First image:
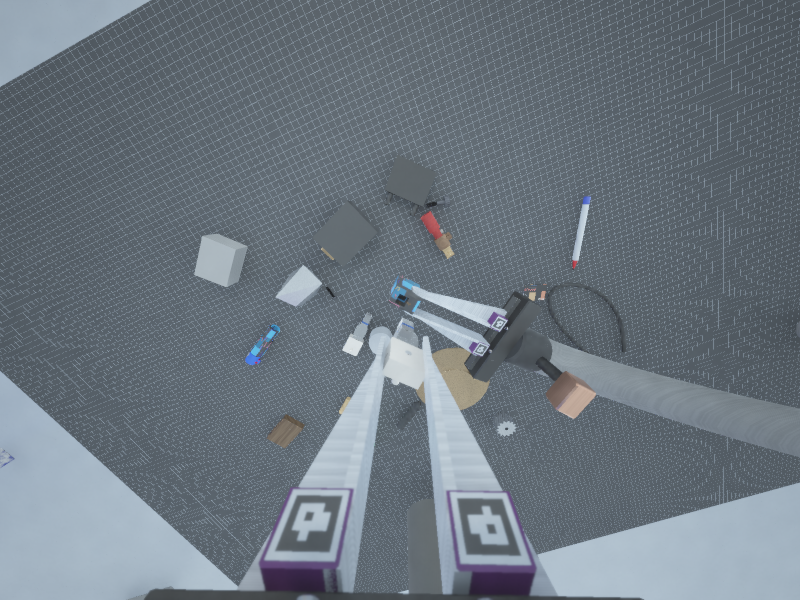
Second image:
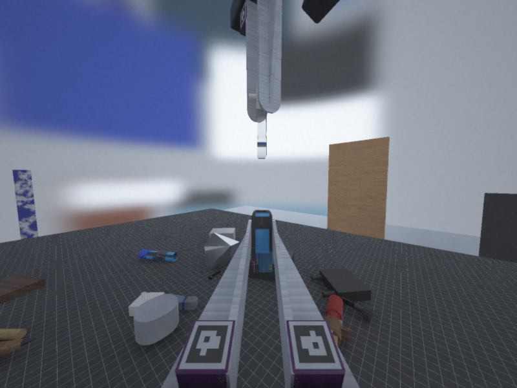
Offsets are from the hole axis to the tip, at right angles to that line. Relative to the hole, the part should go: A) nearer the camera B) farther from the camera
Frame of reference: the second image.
B

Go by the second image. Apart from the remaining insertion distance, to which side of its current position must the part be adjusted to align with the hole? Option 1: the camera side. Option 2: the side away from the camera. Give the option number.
2
